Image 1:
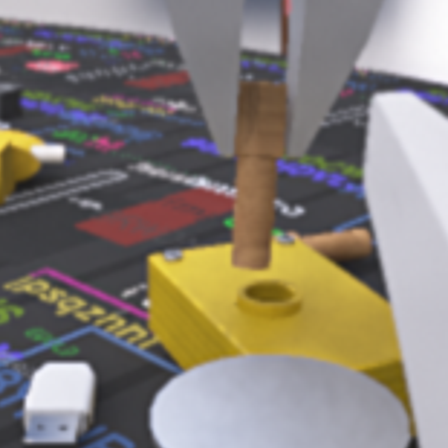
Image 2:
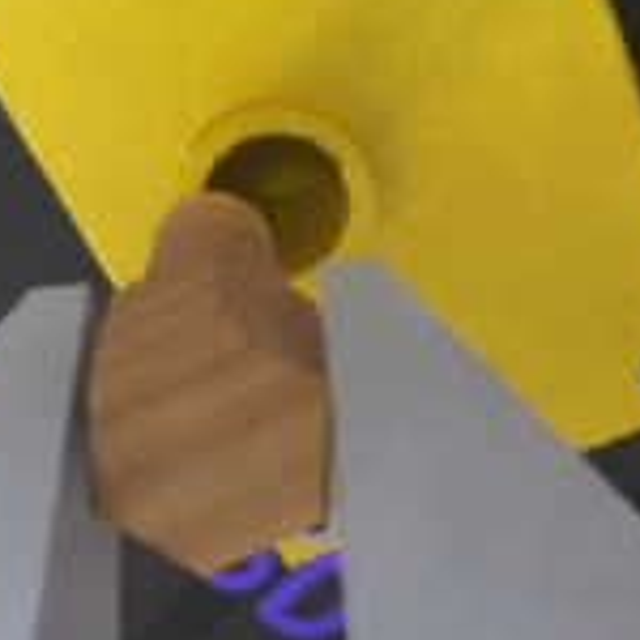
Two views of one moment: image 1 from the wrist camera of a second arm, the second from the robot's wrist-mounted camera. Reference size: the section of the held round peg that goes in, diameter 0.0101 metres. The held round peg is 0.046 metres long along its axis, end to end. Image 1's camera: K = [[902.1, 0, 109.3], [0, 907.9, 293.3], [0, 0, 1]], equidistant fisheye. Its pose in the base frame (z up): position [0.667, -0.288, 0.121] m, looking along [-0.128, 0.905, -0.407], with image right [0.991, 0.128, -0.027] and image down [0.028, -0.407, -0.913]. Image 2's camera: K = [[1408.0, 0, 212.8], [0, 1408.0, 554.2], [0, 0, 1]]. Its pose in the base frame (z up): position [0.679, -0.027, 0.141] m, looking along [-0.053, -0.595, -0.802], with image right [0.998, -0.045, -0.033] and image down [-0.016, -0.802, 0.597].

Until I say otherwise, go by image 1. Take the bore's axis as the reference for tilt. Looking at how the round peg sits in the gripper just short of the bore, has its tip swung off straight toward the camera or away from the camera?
Its tip has swung 12° toward the camera.
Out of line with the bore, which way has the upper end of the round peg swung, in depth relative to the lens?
Away from the lens
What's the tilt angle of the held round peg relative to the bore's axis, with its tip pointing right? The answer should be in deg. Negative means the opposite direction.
-2
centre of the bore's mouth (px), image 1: (269, 291)
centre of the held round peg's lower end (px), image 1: (250, 266)
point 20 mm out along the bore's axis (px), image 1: (273, 217)
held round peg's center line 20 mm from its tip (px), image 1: (256, 187)
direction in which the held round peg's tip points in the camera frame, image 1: [-0.04, 0.98, 0.22]
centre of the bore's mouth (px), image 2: (275, 210)
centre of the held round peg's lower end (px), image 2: (211, 254)
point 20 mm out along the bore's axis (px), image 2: (276, 318)
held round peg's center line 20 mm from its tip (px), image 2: (211, 320)
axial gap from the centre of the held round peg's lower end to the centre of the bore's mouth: 7.2 mm
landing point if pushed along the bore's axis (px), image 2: (214, 218)
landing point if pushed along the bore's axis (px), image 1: (249, 292)
